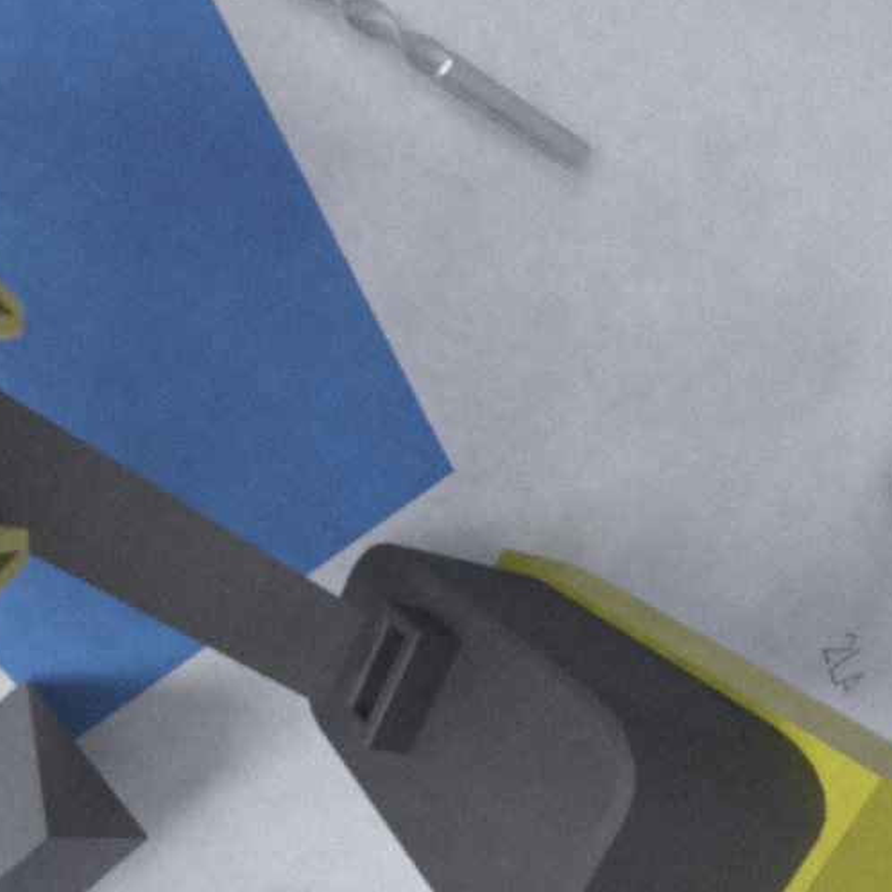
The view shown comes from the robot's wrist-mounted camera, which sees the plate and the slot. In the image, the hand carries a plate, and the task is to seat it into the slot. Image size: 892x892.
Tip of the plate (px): [336, 655]
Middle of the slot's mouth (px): [374, 673]
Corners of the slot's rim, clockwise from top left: [386, 622], [402, 637], [362, 723], [349, 706]
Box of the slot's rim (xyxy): [349, 622, 402, 723]
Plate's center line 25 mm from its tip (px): [226, 593]

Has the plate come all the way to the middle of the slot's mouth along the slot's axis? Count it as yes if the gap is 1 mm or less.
No
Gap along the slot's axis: 8.6 mm
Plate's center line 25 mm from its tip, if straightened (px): [201, 631]
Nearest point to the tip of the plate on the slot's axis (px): [331, 665]
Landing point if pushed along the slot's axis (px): [379, 662]

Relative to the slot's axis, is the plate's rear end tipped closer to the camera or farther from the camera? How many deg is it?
10.8° closer

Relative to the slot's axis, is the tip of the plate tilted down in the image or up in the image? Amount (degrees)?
14.4° down

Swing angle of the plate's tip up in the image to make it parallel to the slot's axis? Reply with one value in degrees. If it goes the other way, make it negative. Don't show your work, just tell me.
14.4

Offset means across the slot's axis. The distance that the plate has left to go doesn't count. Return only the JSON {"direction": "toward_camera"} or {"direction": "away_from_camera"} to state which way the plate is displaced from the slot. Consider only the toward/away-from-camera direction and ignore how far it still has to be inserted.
{"direction": "toward_camera"}

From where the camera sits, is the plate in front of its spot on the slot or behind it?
in front

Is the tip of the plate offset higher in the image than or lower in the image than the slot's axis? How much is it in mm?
1.8 mm higher

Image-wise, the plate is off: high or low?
High

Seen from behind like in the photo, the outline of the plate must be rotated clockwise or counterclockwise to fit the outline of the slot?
clockwise

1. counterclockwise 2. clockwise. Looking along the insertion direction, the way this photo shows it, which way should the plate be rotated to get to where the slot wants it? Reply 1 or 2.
2
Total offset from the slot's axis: 2.0 mm
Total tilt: 17.9°
